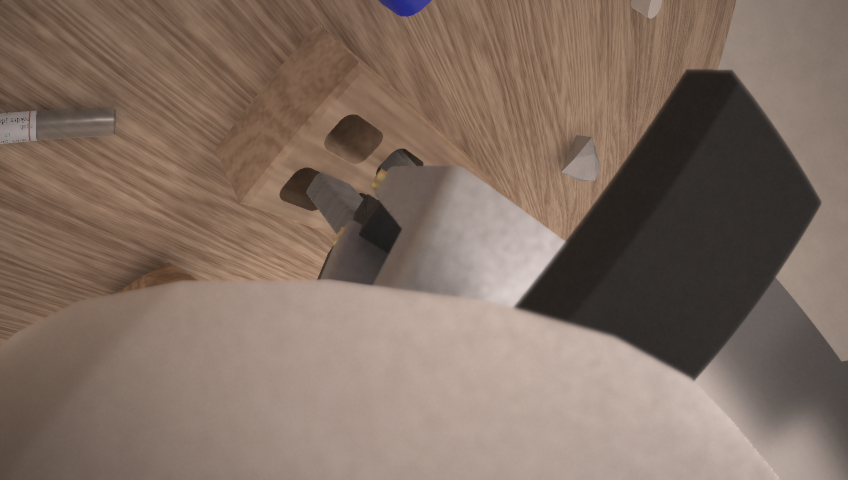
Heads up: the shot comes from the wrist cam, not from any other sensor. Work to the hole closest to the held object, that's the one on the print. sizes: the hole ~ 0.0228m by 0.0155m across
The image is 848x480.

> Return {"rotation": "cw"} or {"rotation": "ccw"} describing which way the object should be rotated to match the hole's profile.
{"rotation": "cw"}
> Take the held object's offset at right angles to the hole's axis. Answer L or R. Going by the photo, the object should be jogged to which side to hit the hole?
L
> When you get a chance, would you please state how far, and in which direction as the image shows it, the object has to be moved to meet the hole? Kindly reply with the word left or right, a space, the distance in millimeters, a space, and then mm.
left 5.8 mm
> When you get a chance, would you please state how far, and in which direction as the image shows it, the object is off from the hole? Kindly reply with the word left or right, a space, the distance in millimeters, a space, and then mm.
right 5.8 mm
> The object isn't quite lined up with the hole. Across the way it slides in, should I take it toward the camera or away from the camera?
toward
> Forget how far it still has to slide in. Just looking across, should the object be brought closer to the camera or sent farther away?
closer
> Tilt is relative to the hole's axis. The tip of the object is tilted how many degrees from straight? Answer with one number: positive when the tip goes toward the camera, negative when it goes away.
-11°
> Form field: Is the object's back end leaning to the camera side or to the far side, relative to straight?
The back end leans 11° to the camera side.
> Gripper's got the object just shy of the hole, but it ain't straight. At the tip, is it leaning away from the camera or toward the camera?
Away
